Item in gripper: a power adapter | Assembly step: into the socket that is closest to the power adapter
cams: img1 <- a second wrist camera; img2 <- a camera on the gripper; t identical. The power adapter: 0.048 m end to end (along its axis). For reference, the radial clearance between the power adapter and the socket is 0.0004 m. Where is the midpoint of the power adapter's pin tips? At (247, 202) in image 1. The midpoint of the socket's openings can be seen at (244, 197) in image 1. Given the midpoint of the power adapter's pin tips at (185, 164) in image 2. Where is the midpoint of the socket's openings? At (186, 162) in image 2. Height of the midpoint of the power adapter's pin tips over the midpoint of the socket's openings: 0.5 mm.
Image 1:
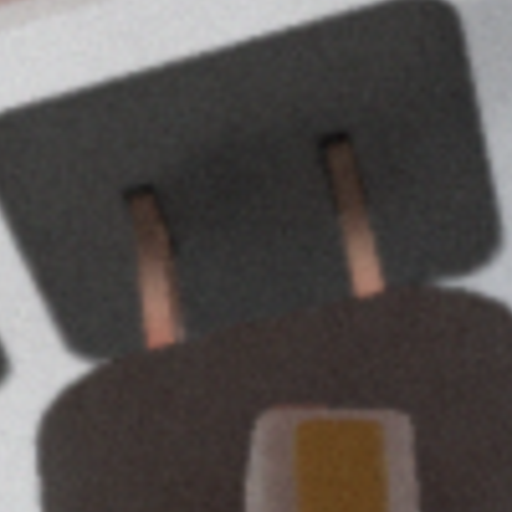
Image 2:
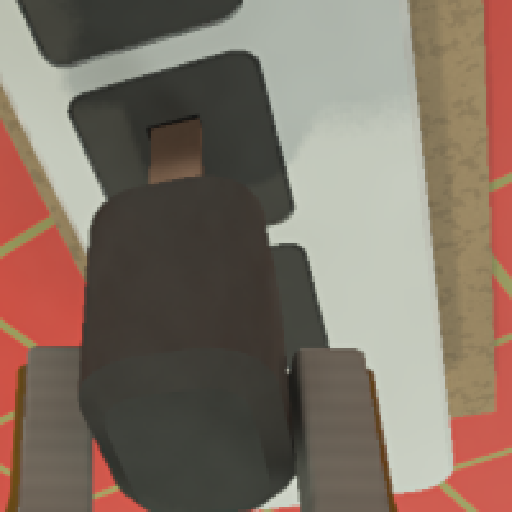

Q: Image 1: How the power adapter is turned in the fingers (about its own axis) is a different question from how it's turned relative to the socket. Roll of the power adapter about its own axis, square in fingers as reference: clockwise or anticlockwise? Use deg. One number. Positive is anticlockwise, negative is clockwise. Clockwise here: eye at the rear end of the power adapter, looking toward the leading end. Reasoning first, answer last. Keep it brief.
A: Across its leading end, its midline runs from (140, 230) to (356, 174)
Square in the fingers, that would run from (138, 208) to (356, 197)
So it's rolled about 16° anticlockwise
Answer: 16
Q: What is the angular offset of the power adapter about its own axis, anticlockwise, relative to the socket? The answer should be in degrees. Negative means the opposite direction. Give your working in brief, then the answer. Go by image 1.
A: Across its leading end, its midline runs from (140, 230) to (356, 174)
Matched to the socket, that would run from (142, 234) to (355, 169)
So it's rolled about 3° clockwise
Answer: -3
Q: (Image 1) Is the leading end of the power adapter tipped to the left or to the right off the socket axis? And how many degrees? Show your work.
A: Leading end at (247, 202)
10 mm back along its center line: (266, 314)
If it were straight, that would be at (259, 316)
The difference has a component of 7.9 px to the right
At about 16.3 px/mm, that's 7.9 / 16.3 = 0.5 mm
Its rear end leans asin(0.5 / 10) = 3° that way, so its leading end points to the left
Answer: left, 3 degrees
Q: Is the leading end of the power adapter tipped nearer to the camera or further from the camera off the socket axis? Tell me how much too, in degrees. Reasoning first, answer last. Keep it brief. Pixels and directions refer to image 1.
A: If it were straight, the power adapter would be seen about 44° from end-on
It's seen about 44° from end-on
Its rear end leans 44 - 44 = 0°
Answer: 0 degrees
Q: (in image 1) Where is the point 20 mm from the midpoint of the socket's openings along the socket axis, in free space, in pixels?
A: (268, 434)
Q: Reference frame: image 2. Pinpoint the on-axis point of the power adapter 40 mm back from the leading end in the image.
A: (190, 401)
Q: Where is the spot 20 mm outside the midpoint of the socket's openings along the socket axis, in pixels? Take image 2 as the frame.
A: (190, 274)
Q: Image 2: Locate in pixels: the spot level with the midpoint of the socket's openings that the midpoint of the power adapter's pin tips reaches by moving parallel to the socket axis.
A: (185, 162)
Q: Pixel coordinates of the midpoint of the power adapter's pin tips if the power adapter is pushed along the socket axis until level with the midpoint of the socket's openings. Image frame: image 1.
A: (246, 197)
